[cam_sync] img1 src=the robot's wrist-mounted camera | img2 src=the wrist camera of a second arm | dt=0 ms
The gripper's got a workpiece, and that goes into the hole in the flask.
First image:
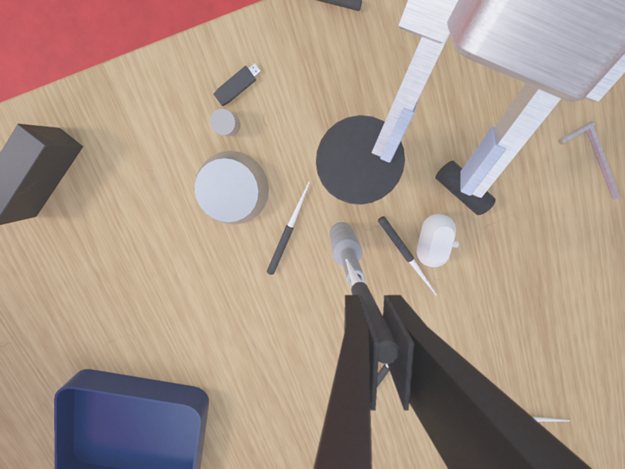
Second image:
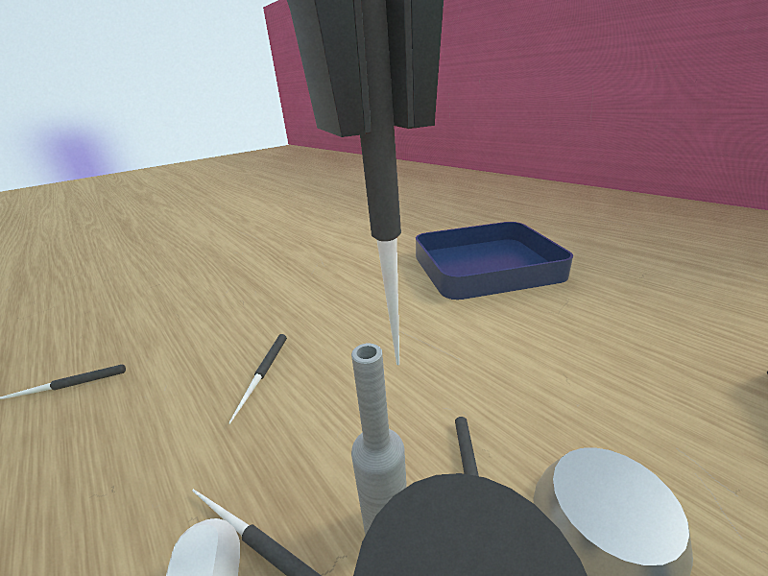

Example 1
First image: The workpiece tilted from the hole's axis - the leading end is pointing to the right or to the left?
left
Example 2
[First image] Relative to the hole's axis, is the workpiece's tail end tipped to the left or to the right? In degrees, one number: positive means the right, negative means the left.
+2
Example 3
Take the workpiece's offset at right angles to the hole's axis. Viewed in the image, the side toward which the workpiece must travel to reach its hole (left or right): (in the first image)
Right
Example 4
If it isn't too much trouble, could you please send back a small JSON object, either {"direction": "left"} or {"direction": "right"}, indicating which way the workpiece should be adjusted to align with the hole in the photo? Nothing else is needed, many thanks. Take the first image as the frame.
{"direction": "right"}
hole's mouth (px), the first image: (356, 279)
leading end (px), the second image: (398, 364)
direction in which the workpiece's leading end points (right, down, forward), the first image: [-0.03, -0.22, 0.98]
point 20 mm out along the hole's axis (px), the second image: (361, 303)
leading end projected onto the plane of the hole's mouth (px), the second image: (398, 370)
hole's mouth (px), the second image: (366, 352)
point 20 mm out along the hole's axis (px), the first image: (360, 293)
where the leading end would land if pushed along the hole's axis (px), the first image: (346, 258)
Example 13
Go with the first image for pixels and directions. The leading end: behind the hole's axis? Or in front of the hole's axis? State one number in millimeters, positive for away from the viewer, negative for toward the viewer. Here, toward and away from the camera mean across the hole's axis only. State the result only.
-14
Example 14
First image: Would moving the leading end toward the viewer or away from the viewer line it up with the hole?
away
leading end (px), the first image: (346, 259)
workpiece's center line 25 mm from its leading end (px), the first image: (352, 274)
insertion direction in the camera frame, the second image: [0.07, 0.87, 0.49]
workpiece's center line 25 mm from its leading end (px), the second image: (392, 299)
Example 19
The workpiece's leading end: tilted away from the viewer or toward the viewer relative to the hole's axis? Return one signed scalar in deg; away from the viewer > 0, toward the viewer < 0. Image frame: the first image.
+1
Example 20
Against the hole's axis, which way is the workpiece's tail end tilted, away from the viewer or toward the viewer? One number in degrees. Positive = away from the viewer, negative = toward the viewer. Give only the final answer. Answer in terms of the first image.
-1
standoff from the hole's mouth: 3 mm
